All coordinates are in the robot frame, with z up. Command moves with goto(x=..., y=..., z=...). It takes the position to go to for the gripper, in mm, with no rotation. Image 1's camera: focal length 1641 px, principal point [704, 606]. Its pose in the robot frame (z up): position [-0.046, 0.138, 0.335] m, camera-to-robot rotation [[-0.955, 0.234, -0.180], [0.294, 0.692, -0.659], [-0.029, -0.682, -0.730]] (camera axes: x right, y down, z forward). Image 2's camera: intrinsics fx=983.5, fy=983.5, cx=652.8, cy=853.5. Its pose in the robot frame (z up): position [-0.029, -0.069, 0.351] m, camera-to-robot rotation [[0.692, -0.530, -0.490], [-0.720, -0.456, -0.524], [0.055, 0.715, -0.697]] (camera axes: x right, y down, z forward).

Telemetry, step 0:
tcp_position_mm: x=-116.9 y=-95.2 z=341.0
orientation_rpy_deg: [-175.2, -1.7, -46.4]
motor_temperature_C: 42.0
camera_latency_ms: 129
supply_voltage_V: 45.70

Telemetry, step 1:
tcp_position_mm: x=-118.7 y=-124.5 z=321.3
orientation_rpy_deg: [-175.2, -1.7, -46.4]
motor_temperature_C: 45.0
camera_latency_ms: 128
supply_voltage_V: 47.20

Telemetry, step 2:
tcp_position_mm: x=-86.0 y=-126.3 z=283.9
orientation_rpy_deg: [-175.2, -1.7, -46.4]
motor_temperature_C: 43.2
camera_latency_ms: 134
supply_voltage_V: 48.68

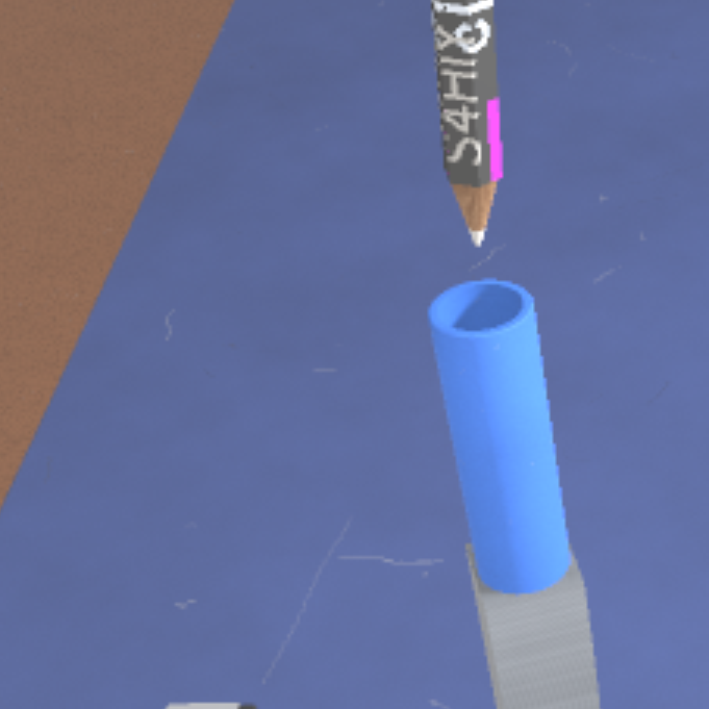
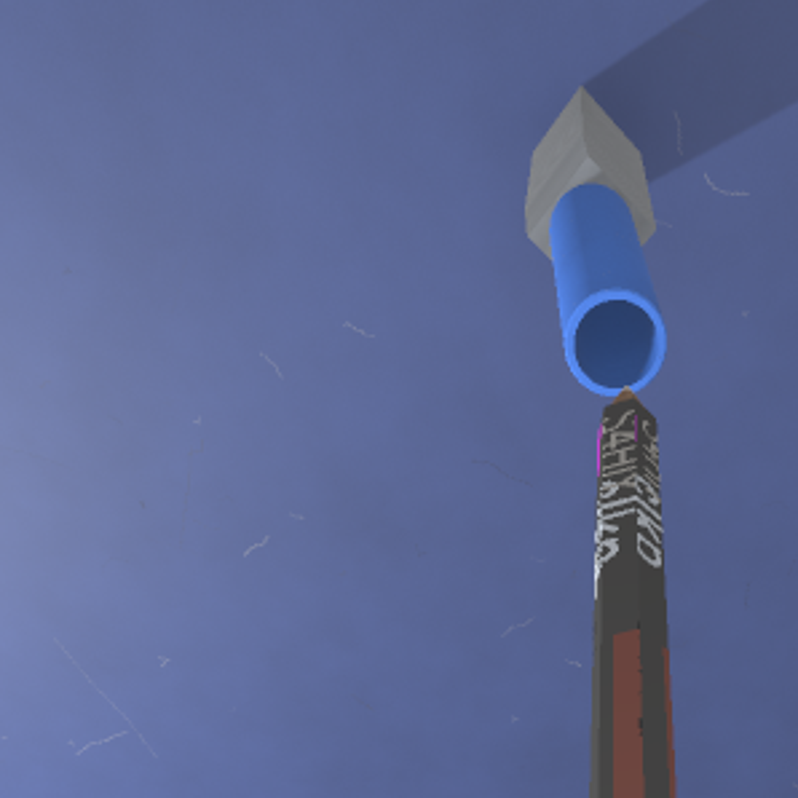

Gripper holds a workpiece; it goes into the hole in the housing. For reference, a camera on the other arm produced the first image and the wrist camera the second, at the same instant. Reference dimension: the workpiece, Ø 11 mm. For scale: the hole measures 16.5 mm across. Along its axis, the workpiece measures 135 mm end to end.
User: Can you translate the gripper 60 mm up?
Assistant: goto(x=-86.0, y=-126.3, z=343.9)
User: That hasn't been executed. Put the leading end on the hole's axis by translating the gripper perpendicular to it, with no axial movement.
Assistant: goto(x=-84.2, y=-123.4, z=284.1)
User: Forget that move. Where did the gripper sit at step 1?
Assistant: x=-118.7 y=-124.5 z=321.3
